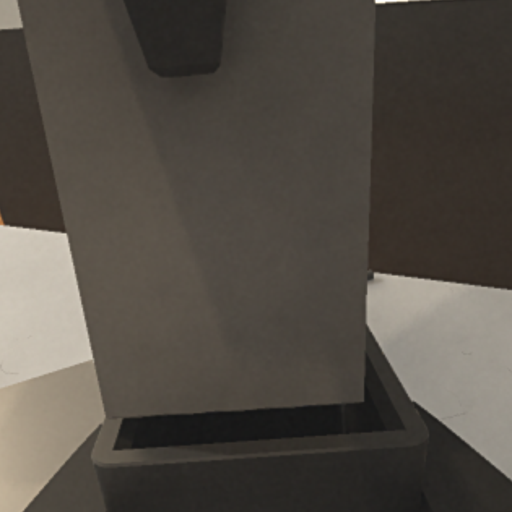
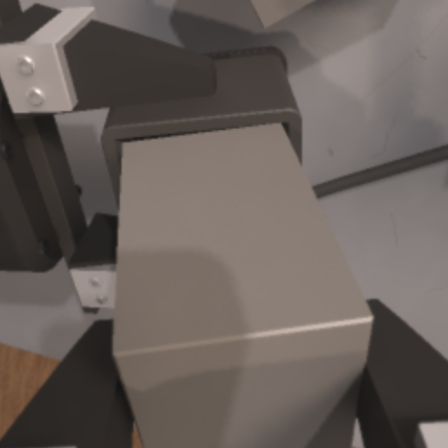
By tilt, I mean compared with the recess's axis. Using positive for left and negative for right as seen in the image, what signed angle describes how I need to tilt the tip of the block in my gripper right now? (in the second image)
-5°
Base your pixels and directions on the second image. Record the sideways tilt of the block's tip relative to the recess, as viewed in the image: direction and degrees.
Left, 5°
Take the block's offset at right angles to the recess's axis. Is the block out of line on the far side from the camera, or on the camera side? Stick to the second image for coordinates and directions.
On the camera side, 3 mm.
